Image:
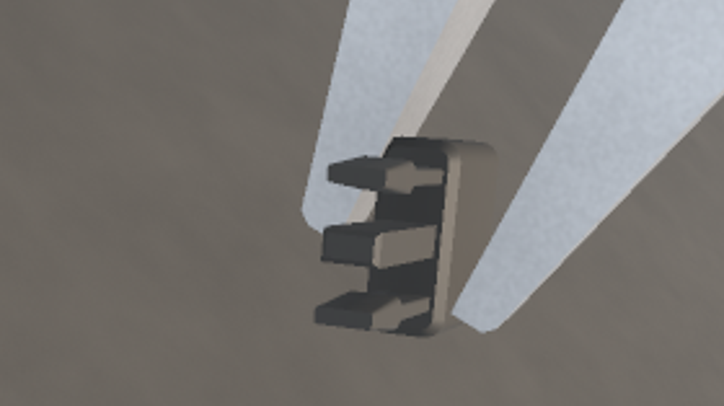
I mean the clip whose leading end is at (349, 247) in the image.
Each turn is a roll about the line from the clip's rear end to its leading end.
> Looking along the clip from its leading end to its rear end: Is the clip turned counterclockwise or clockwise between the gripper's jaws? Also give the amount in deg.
25 degrees counterclockwise
